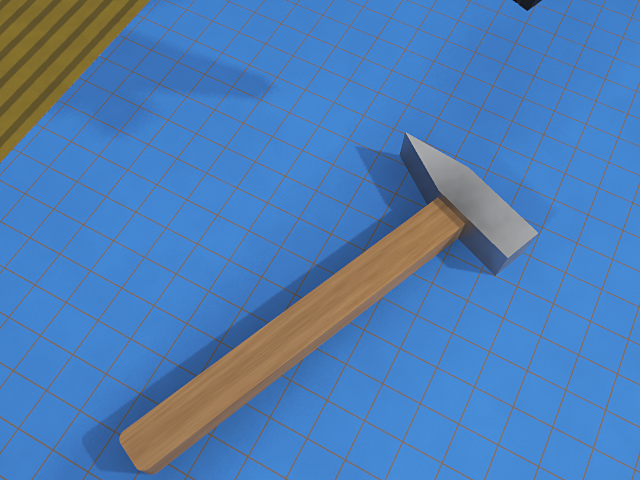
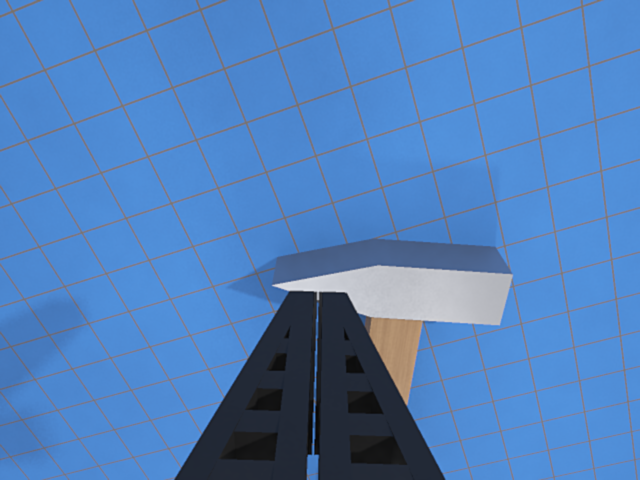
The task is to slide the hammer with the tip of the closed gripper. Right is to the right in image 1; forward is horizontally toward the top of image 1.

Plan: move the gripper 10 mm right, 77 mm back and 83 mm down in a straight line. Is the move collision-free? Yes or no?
No
